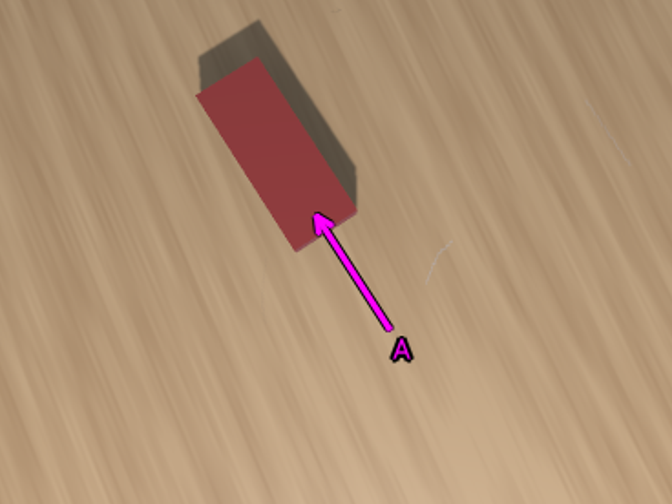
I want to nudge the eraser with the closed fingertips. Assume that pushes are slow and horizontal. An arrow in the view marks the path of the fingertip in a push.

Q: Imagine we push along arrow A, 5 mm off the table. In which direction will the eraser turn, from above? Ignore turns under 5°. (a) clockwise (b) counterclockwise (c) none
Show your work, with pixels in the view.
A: The push goes from [389, 328] to [316, 216].
In the view, it goes mostly up.
The center of mass is at [277, 155].
The push's line passes through the center of mass.
Pushing up, through the center of mass, slides it with almost no turn.
Answer: c
